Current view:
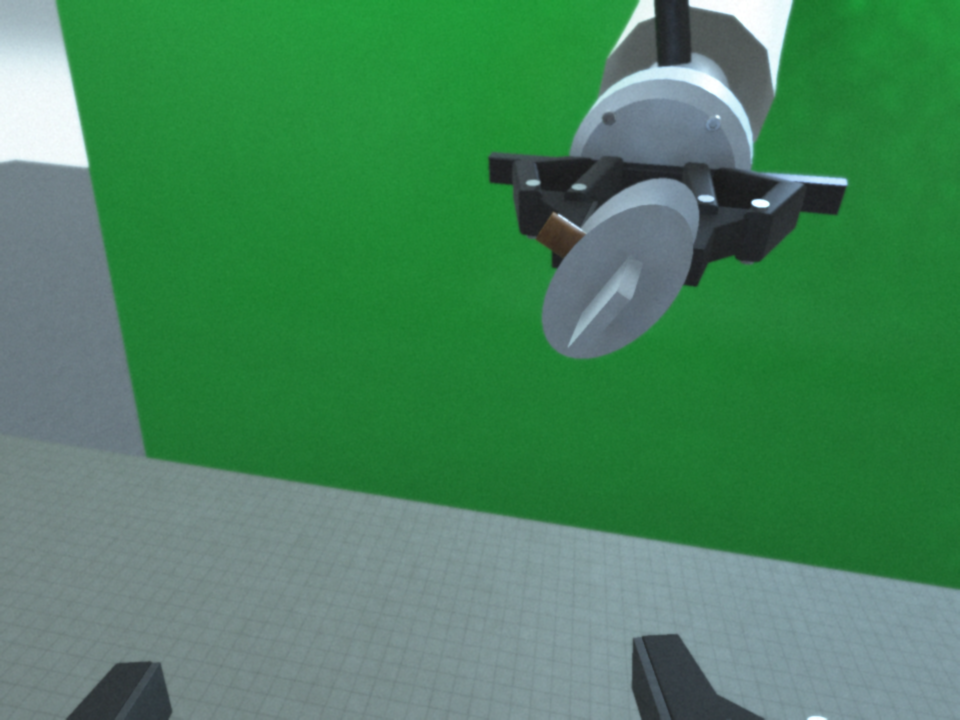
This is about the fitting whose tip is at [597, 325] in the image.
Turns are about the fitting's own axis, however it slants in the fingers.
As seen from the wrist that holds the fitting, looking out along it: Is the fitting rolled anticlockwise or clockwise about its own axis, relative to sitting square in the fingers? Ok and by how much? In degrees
30° anticlockwise

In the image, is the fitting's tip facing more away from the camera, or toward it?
toward
